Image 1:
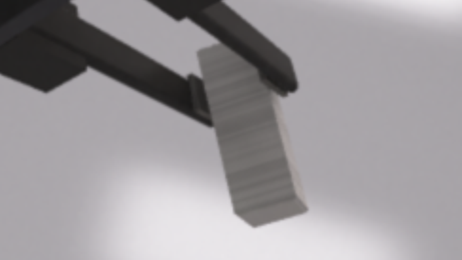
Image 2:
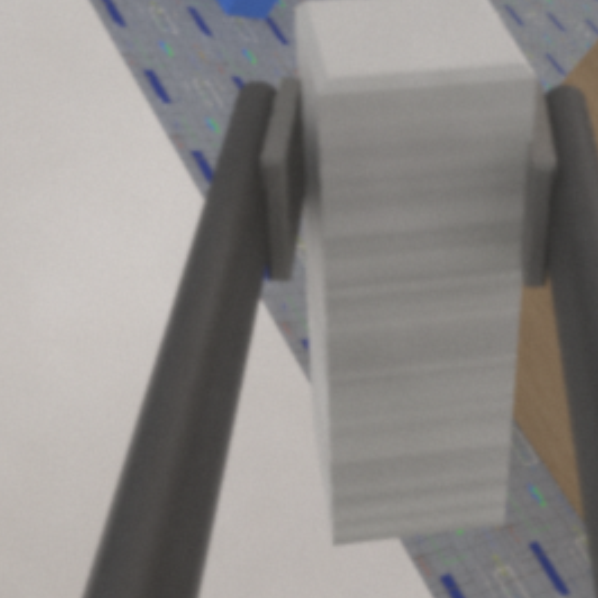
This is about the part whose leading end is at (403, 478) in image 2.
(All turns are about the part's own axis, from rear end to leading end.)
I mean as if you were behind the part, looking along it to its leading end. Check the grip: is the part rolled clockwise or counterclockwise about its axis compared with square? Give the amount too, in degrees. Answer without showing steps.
12° counterclockwise

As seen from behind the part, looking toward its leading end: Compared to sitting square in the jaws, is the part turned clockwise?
No
